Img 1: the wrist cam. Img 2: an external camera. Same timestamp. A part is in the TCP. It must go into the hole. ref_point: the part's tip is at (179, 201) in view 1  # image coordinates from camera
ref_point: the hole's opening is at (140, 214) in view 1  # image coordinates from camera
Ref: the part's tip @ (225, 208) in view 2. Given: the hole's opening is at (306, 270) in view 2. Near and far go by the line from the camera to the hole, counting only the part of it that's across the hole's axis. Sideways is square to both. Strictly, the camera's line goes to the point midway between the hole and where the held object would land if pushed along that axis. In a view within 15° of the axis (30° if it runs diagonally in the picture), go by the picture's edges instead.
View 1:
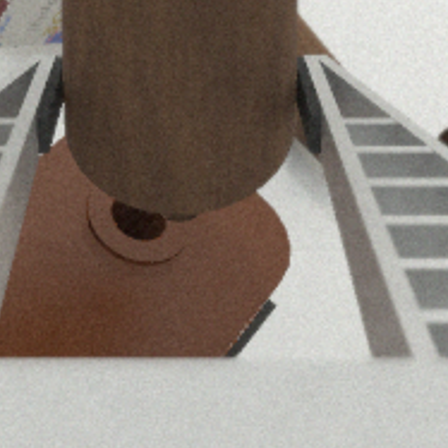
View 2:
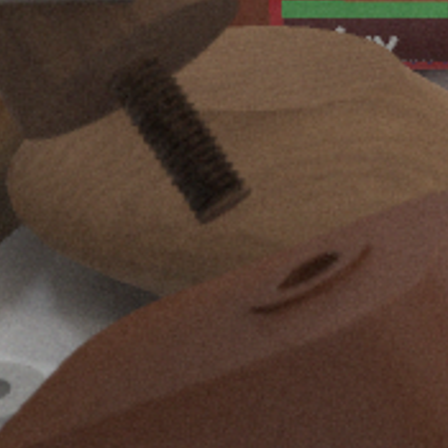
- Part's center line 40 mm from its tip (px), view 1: (179, 24)
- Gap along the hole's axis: 12.8 mm
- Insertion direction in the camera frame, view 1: [-0.32, 0.63, 0.70]
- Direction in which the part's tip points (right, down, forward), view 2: [0.56, 0.83, -0.03]
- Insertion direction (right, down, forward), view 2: [0.43, 0.86, 0.28]
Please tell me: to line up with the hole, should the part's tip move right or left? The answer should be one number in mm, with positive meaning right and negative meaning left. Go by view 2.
5.2
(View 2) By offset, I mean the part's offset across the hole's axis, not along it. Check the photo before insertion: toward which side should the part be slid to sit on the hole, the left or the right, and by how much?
The right, 5.2 mm
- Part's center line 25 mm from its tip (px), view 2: (115, 42)
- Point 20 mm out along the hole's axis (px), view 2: (233, 135)
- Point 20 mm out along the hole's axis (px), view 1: (180, 141)
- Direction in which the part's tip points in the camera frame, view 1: [0.00, 0.64, 0.77]
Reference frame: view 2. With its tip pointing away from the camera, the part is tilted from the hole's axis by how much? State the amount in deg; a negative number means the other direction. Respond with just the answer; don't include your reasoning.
-18
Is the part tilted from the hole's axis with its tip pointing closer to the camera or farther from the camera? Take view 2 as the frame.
Closer
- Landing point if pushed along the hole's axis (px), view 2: (274, 295)
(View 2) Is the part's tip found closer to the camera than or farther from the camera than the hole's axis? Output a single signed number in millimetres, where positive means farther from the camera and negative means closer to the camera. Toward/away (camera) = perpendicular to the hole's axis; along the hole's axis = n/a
-3.0
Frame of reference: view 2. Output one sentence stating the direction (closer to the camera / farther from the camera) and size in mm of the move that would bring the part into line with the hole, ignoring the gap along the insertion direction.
Move it 3.0 mm farther from the camera.
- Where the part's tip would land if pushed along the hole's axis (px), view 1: (153, 246)
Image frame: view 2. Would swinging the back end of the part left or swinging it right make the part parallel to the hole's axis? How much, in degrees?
Right, 5°
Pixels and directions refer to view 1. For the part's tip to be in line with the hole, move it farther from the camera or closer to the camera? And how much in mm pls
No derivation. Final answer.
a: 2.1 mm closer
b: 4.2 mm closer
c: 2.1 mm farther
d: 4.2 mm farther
d
